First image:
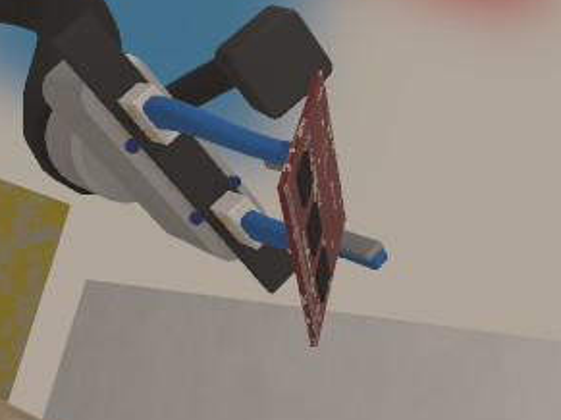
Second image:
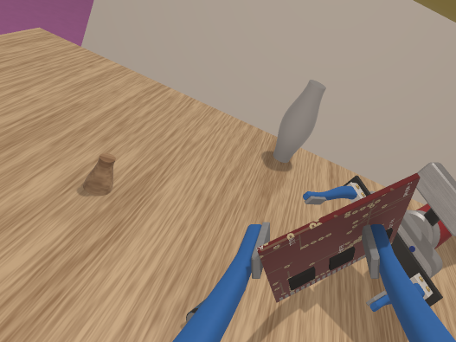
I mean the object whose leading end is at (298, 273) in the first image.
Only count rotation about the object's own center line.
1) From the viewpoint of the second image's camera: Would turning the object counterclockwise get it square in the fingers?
No
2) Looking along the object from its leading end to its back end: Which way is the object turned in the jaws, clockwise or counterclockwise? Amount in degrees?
Clockwise, 26°
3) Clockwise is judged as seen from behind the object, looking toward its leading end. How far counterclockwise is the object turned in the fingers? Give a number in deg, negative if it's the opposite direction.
26
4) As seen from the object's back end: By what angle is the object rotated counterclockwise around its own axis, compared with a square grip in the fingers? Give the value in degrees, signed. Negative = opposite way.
26
